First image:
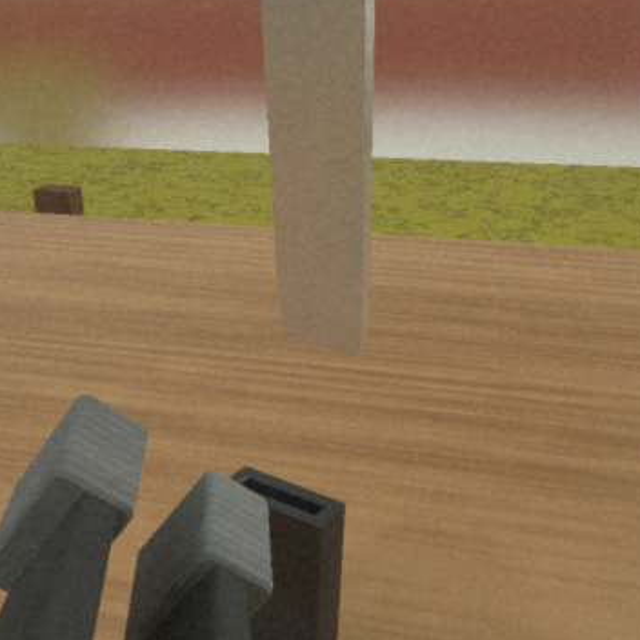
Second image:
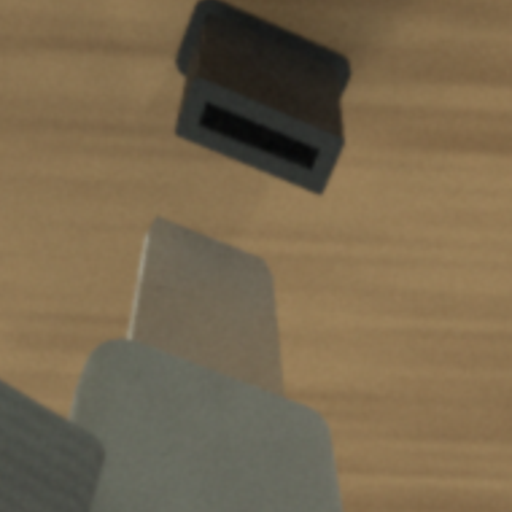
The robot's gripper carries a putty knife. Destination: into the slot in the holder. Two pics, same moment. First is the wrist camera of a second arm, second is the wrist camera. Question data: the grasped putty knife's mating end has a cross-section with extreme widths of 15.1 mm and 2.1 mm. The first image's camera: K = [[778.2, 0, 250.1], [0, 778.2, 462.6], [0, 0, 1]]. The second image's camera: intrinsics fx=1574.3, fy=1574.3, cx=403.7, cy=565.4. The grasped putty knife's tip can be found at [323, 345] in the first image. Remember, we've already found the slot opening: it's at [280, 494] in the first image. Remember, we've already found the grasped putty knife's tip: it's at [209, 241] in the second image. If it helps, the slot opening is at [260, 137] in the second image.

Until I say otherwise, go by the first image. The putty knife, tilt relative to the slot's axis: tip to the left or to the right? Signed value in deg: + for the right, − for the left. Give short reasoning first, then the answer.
Tip at [323, 345]
30 mm back along its center line: [319, 147]
If it were straight, that would be at [330, 142]
The difference has a component of 12.0 px to the left
At about 7.35 px/mm, that's 12.0 / 7.35 = 1.6 mm
Its back end leans asin(1.6 / 30) = 3° that way, so its tip points to the right
Final answer: 3

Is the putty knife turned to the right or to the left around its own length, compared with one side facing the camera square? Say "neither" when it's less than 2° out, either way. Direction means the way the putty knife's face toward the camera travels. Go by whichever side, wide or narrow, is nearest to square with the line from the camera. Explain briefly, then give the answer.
Across its tip, its midline runs from [287, 335] to [361, 355]
Square to the camera, that would run from [280, 347] to [367, 343]
So it's rolled about 33° to the left
Final answer: Left

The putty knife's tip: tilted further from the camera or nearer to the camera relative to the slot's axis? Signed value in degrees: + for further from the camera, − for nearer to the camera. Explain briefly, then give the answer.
Tip at [323, 345]
30 mm back along its center line: [319, 147]
If it were straight, that would be at [330, 142]
The difference has a component of 3.4 px nearer to the camera
At about 1.27 px/mm, that's 3.4 / 1.27 = 2.7 mm
Its back end leans asin(2.7 / 30) = 5° that way, so its tip points further from the camera
Final answer: 5

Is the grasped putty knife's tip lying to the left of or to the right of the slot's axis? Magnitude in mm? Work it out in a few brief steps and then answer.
Tip at [323, 345], slot at [280, 494]
Gap along the axis ≈ 26.1 mm
Pushed straight in, it lands at [318, 483]
Its miss has a component of 37.5 px to the right
Scale that way ≈ 5.77 px/mm
Offset = 37.5 / 5.77 = 6.5 mm
Final answer: Right, 6.5 mm

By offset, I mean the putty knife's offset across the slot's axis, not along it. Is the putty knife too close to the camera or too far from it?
Too far
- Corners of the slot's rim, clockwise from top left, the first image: [237, 484], [248, 476], [325, 505], [315, 514]
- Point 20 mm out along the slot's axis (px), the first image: [281, 389]
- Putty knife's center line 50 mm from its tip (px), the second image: [204, 383]
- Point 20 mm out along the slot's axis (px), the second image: [257, 186]
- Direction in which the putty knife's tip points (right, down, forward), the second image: [-0.10, -0.45, 0.89]
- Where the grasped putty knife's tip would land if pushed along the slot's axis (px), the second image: [217, 172]
